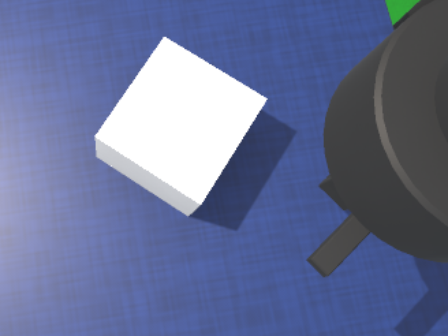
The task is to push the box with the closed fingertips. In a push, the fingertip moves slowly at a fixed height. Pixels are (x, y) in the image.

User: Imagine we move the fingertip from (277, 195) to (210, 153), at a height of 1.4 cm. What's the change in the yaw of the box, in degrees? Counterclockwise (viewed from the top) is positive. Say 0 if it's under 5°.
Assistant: 0

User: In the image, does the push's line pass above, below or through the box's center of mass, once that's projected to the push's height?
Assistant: Through it

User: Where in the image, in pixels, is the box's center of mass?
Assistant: (176, 129)
